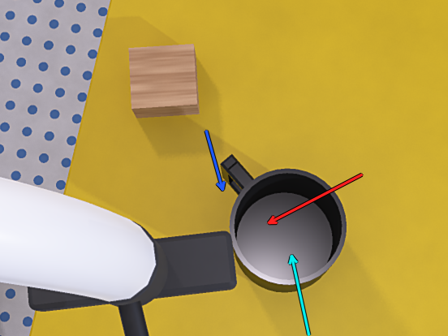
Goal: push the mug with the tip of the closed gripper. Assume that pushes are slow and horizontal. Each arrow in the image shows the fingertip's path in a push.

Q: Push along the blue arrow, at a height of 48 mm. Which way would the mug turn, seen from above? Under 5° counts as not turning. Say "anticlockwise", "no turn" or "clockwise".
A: anticlockwise
